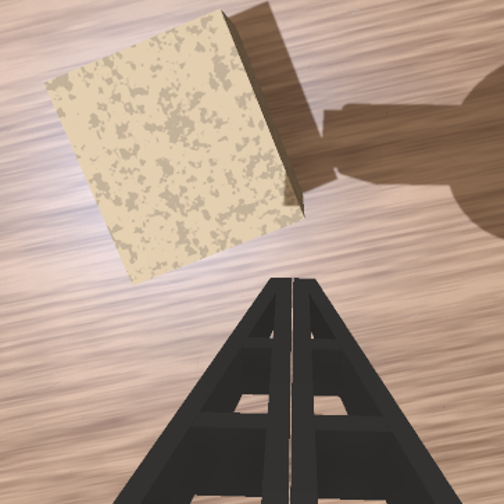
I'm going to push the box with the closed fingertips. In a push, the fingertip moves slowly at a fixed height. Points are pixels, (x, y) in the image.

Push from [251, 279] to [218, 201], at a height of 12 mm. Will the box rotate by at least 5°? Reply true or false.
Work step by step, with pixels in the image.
In the image, it goes mostly up.
The center of mass is at [188, 144]. Projected to the push's height, it's at [196, 141].
The push's line passes through the center of mass.
Pushing up, through the center of mass, slides it with almost no turn.
Answer: false
